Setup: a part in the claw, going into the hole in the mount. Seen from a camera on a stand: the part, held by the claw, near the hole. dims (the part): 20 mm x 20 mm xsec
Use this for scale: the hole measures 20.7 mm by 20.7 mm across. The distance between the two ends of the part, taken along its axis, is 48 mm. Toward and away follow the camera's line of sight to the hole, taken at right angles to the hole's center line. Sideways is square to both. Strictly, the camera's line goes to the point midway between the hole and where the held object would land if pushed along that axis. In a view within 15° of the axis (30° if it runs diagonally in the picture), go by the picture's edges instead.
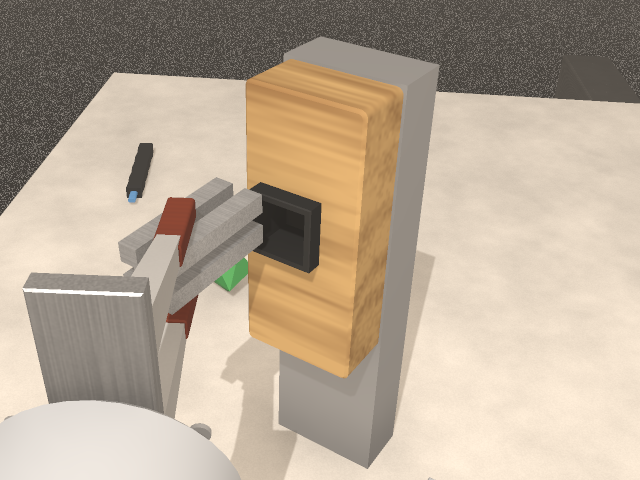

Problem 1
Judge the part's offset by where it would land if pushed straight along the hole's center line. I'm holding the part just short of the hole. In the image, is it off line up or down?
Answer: up

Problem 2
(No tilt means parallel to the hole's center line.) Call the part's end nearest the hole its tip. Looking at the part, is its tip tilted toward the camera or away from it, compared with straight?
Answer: toward

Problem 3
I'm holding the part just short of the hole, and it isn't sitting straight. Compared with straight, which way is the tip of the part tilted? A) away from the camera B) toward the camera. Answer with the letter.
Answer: B

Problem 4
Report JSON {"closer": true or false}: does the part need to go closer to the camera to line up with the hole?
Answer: {"closer": true}

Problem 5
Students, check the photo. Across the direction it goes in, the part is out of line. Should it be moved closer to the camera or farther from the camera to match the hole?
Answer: Closer

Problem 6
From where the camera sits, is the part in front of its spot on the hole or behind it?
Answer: behind
